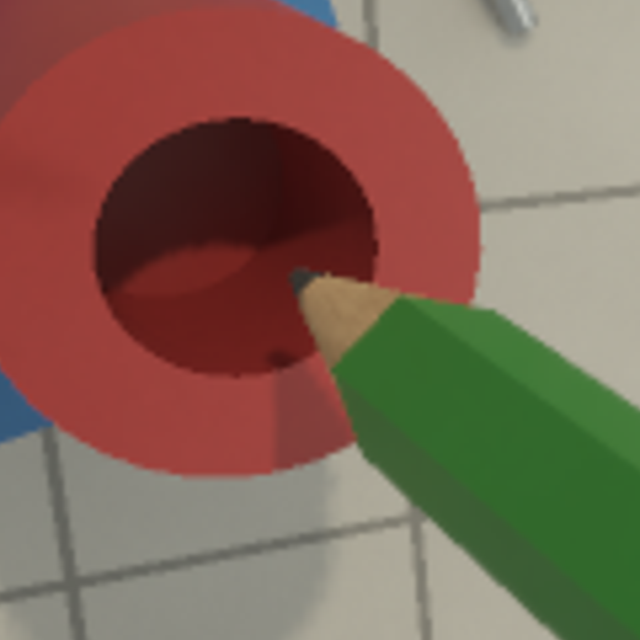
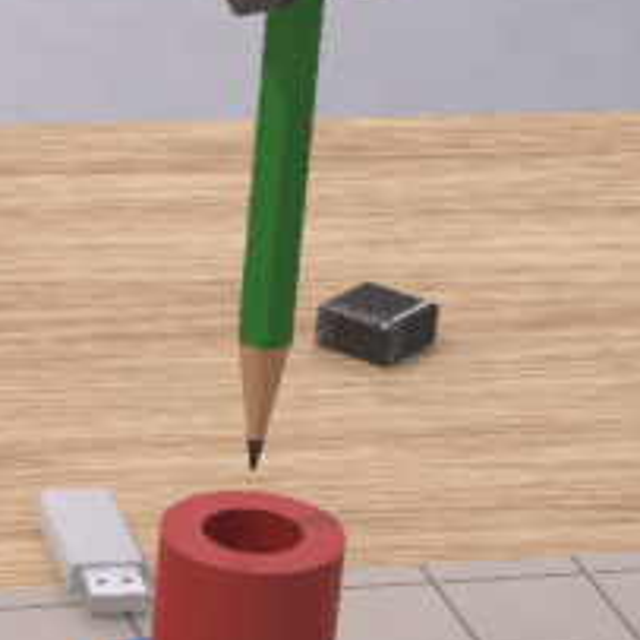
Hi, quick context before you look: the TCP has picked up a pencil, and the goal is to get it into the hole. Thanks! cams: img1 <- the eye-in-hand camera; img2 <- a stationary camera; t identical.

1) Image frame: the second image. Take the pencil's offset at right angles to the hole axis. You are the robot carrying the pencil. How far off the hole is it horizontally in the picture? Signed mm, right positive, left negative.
-0.9 mm

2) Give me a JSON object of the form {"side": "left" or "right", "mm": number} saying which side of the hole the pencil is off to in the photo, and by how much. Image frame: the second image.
{"side": "left", "mm": 0.9}

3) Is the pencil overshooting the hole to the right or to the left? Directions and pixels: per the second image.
left
